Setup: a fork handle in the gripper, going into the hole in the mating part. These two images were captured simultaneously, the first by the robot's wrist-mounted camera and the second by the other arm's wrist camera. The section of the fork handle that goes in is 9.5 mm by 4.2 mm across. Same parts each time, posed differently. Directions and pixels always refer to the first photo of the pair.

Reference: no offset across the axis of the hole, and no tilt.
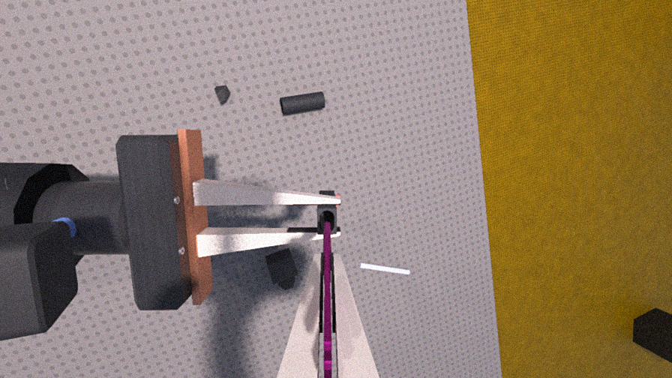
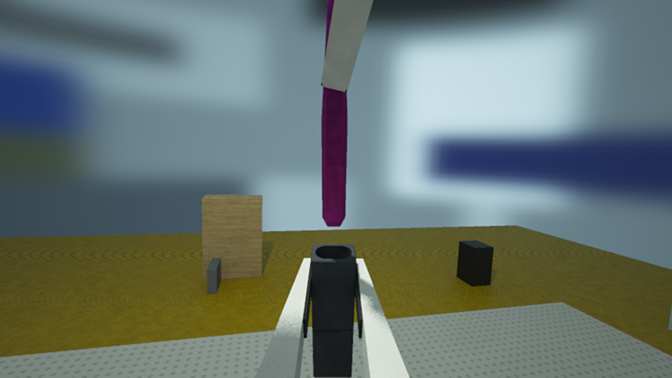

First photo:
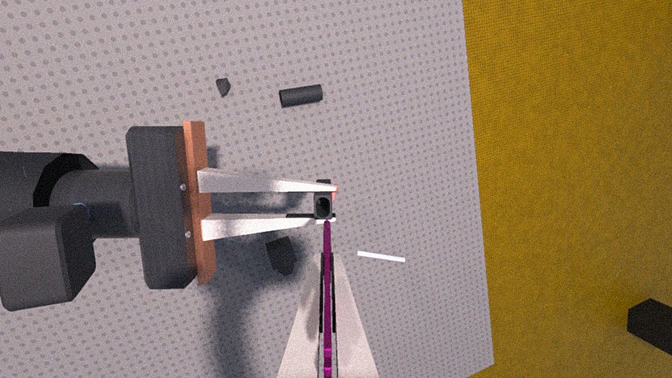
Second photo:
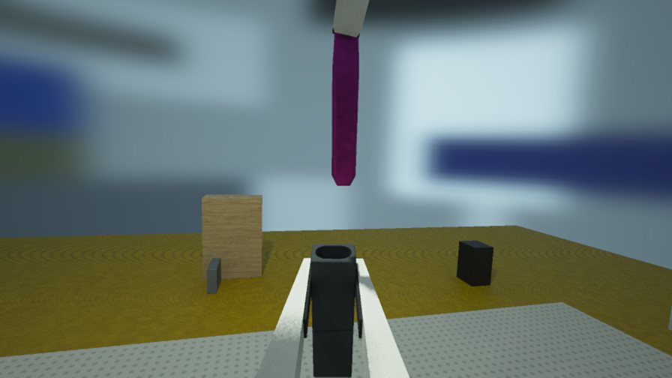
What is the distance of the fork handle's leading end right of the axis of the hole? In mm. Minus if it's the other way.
3.0

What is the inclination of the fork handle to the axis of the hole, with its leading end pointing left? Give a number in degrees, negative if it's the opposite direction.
0

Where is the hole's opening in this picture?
(322, 207)

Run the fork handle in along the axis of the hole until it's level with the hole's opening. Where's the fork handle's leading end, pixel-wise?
(326, 212)
